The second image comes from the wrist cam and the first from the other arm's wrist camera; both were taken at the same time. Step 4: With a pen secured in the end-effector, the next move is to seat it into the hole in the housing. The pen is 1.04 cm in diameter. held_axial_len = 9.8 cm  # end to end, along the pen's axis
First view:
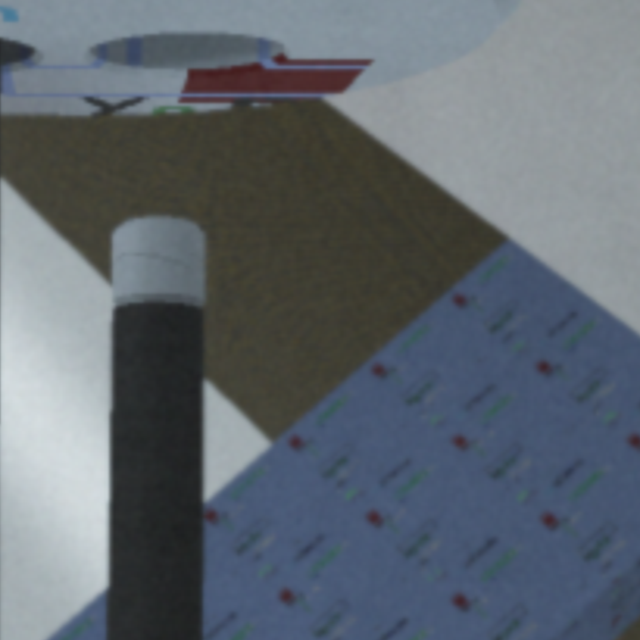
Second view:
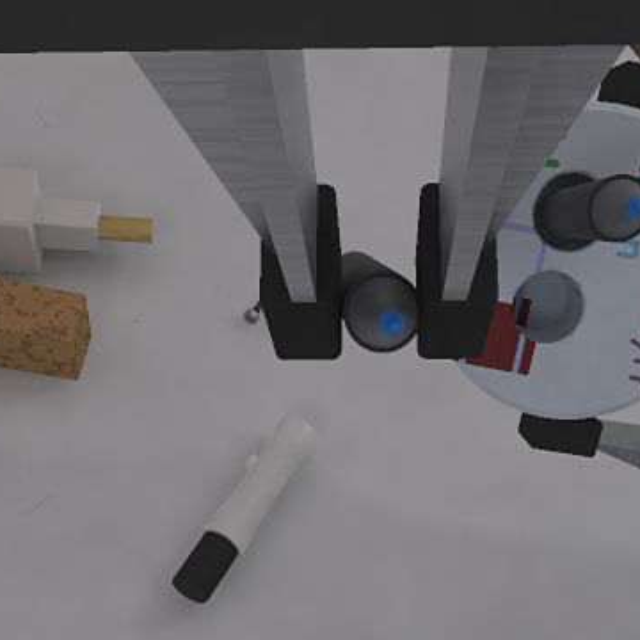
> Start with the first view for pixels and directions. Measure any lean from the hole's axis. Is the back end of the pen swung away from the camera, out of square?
No
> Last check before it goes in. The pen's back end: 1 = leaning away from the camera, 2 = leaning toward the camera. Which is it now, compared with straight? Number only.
2
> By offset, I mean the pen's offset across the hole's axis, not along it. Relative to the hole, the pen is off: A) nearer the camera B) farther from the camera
B
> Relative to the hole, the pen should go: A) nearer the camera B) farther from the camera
A
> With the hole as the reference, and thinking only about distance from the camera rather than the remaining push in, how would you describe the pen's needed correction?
Closer to the camera
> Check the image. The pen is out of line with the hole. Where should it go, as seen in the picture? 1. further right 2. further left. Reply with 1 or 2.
1
